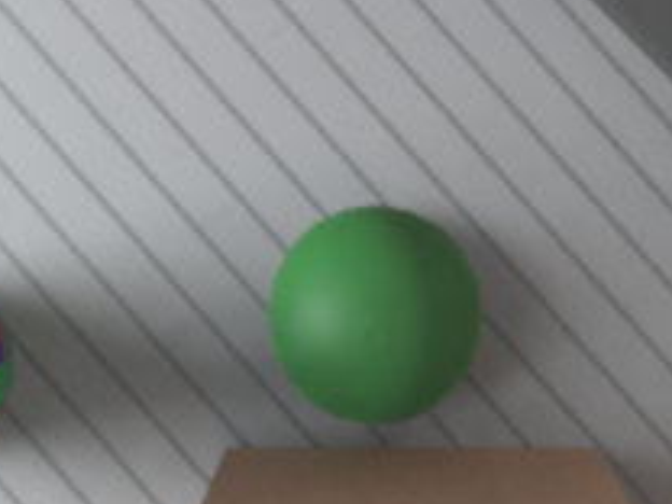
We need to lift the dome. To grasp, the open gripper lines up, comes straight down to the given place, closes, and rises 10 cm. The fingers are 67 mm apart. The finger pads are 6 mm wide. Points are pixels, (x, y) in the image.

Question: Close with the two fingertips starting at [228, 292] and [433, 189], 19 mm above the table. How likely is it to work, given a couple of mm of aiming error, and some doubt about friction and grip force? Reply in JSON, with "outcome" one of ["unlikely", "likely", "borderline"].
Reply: {"outcome": "unlikely"}
